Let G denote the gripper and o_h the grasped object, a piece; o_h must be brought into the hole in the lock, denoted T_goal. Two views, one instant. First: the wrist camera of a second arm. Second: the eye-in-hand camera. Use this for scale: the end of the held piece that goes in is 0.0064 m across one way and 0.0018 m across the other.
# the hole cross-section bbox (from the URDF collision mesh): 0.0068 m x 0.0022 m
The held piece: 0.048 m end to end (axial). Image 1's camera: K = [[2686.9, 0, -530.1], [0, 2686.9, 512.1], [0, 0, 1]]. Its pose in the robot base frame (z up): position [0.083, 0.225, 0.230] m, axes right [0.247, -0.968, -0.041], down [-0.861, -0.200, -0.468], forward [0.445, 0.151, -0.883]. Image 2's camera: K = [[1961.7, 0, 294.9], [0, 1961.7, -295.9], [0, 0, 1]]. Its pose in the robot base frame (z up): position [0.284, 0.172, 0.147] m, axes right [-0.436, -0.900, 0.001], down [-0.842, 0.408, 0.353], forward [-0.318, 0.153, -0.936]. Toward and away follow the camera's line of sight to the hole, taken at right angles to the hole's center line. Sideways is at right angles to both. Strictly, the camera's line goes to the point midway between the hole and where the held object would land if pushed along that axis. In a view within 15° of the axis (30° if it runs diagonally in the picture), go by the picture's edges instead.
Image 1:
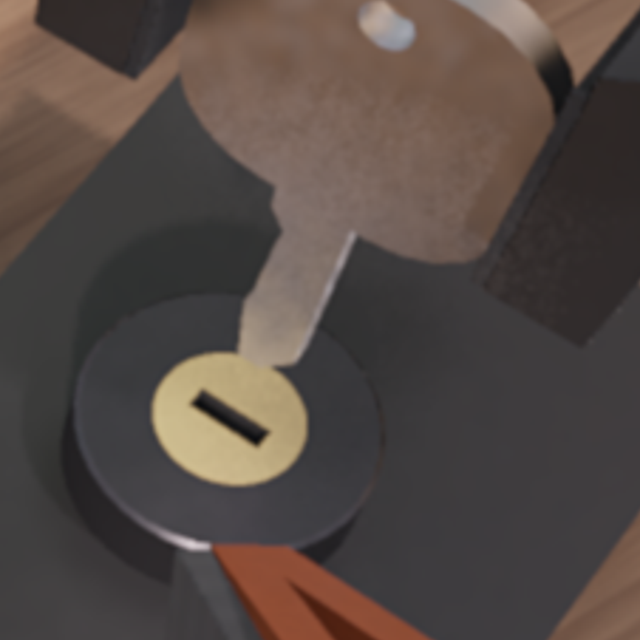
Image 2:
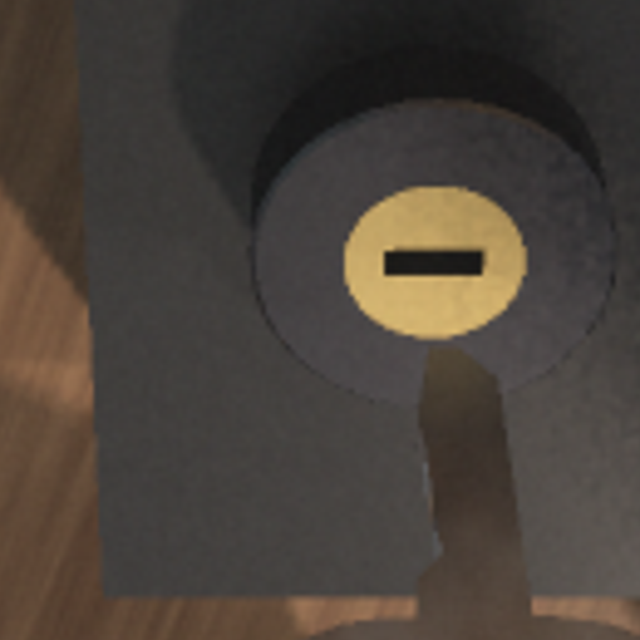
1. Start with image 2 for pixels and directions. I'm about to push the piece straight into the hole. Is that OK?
Yes. It's lined up and straight, so slide it straight in.
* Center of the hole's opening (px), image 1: (229, 418)
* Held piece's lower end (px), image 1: (255, 353)
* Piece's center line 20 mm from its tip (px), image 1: (314, 211)
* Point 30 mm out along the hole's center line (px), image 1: (315, 213)
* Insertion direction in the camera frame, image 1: [0.04, 0.47, 0.88]
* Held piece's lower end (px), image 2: (443, 359)
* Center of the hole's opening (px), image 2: (434, 262)
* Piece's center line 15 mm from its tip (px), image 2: (462, 535)
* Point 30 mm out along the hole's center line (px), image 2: (471, 605)
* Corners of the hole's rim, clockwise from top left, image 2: (385, 249), (484, 249), (483, 275), (384, 275)
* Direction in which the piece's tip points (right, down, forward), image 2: [0.00, -0.35, 0.94]
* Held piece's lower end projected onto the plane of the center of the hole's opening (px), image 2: (432, 261)
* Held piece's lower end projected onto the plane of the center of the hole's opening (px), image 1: (229, 416)
